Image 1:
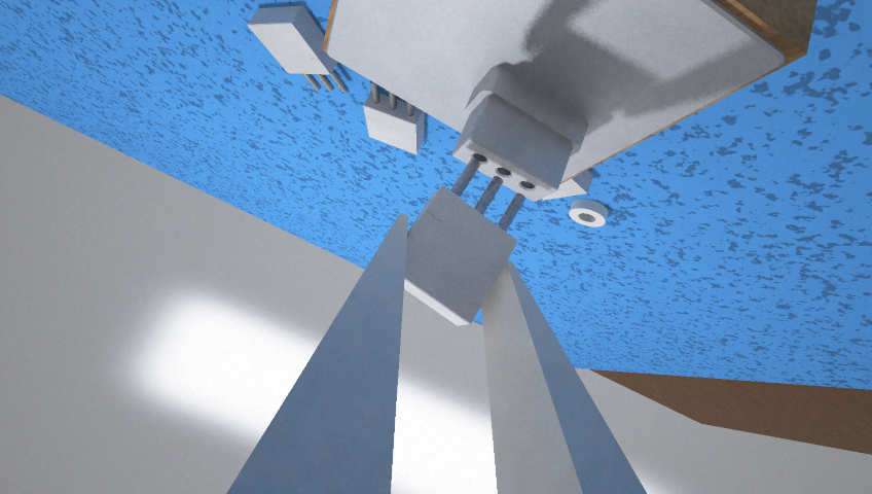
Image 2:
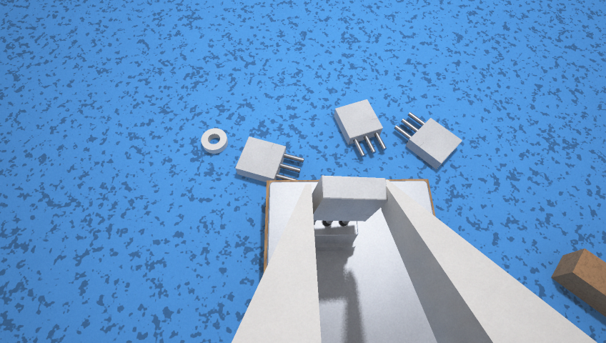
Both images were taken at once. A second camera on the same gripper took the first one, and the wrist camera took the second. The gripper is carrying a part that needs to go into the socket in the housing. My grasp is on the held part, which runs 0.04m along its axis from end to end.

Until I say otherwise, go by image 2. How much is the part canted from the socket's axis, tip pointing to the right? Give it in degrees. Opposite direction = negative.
-9
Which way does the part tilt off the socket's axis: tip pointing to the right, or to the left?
left
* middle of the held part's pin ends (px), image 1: (498, 179)
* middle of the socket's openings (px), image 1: (503, 172)
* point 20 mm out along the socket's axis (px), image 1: (478, 234)
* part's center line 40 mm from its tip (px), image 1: (424, 298)
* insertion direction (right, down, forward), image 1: [0.38, -0.88, 0.30]
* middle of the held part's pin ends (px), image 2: (329, 220)
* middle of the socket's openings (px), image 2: (326, 221)
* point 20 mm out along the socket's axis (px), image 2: (330, 207)
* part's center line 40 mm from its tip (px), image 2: (355, 187)
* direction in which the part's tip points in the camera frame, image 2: [-0.18, 0.43, 0.88]
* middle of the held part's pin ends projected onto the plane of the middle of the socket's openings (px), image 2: (328, 222)
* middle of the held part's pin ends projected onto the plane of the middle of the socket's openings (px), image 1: (501, 171)
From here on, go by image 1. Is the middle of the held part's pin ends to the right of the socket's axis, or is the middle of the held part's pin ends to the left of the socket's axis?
left
